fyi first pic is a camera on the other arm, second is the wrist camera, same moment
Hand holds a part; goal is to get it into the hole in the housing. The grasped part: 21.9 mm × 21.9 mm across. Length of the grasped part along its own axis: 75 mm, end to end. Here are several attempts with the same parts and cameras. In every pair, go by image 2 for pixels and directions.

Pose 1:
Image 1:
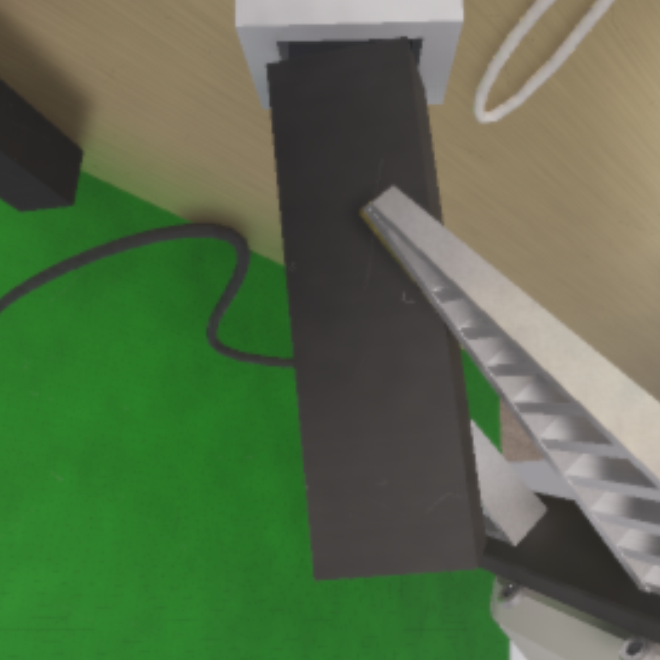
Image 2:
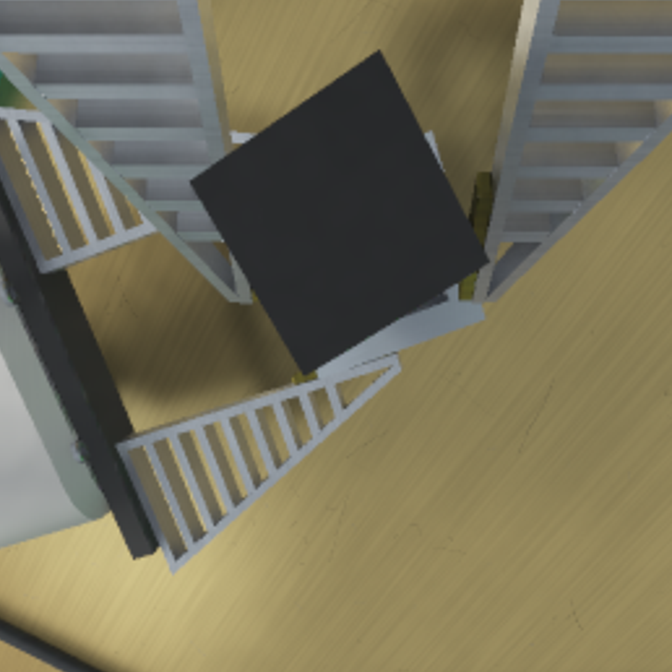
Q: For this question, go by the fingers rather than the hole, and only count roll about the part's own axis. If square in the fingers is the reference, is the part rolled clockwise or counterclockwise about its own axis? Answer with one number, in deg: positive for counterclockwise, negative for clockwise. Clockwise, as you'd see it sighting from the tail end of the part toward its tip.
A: 30.8

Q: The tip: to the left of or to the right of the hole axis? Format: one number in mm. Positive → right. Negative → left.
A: 0.0

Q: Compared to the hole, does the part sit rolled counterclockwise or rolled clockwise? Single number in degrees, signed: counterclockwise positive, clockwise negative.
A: 11.4
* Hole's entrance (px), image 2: (372, 261)

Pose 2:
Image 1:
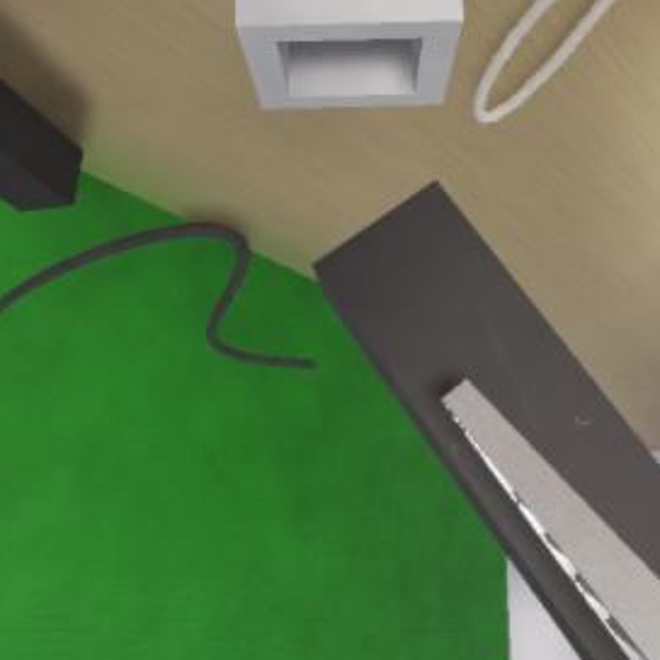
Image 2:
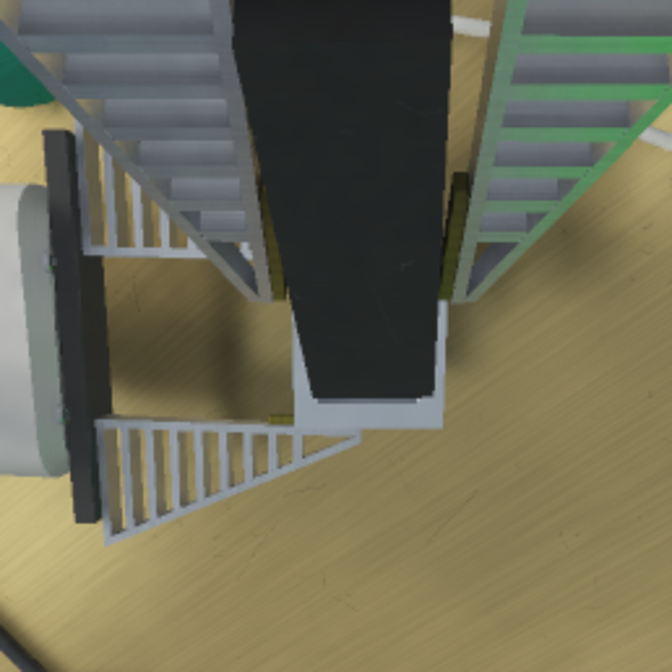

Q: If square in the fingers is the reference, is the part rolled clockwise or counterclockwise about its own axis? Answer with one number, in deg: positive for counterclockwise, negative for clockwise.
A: -1.2

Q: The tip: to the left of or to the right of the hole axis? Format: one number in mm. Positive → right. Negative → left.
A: 0.3

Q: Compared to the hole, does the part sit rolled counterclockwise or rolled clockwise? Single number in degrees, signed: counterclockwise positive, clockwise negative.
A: 0.0
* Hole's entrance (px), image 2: (369, 351)

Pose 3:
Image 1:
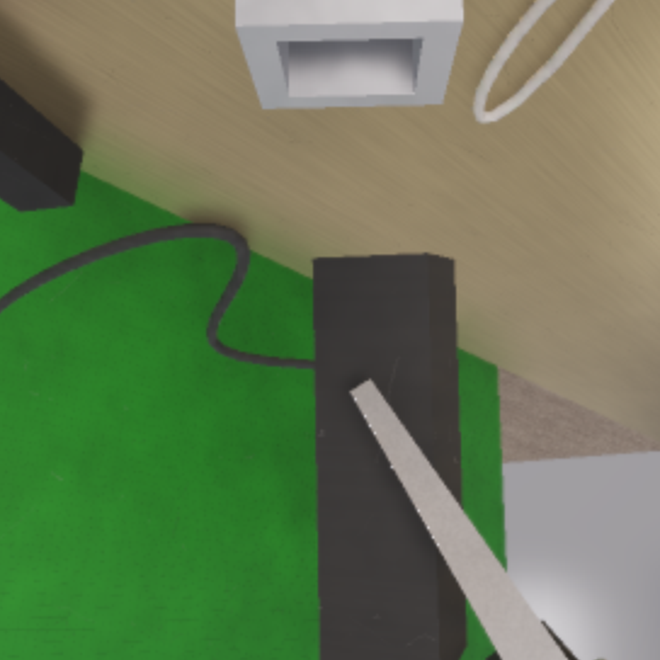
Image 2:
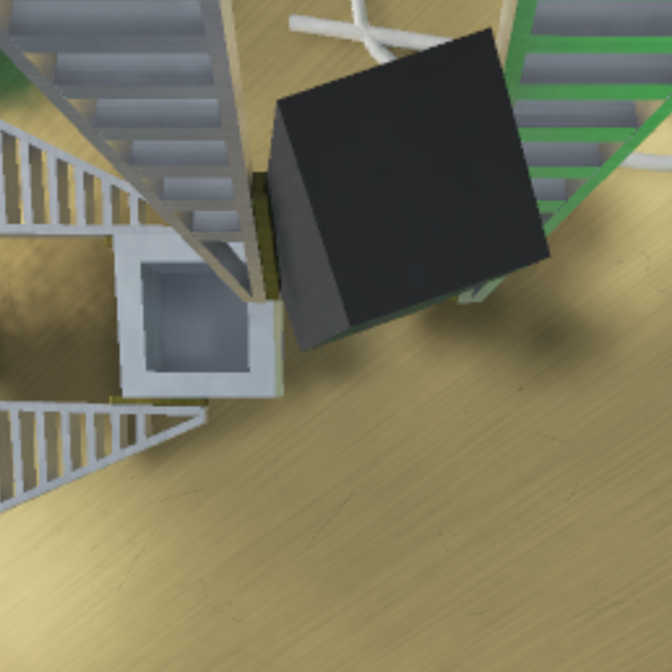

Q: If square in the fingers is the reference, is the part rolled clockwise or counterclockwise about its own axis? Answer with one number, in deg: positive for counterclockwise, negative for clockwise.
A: 19.0

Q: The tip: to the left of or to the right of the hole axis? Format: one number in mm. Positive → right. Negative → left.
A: 30.3

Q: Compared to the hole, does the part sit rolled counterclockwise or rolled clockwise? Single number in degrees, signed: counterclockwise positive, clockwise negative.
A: 18.9
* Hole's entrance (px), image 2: (195, 317)

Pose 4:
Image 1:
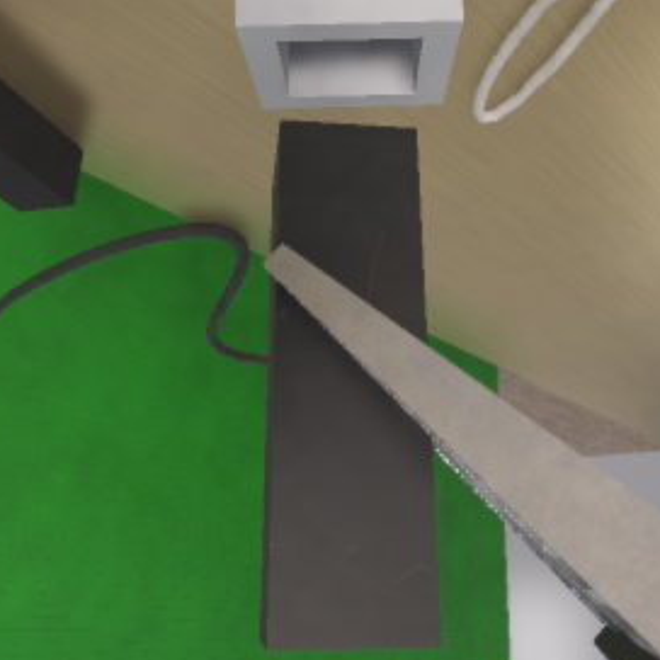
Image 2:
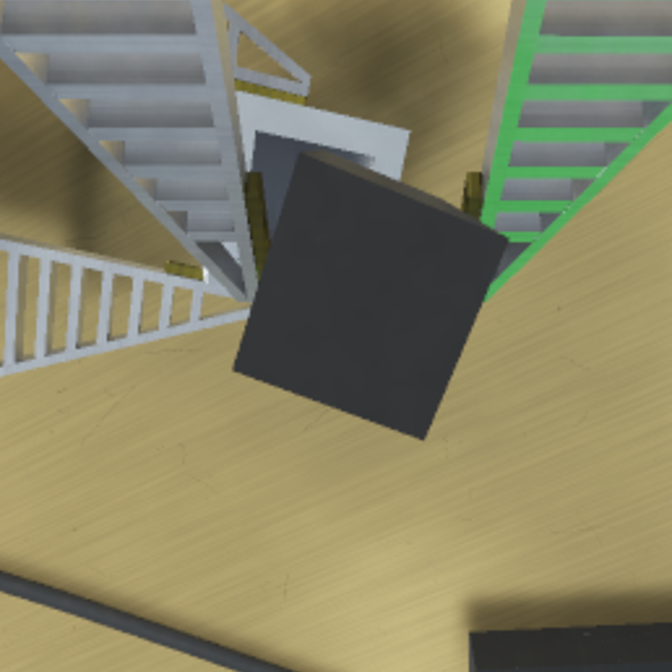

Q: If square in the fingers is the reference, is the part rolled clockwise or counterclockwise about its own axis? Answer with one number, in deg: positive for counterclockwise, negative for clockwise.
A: -20.3

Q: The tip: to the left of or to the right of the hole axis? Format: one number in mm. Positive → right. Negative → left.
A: 7.8

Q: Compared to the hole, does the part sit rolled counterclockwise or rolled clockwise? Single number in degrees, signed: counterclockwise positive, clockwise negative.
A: -9.2
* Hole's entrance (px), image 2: (306, 209)
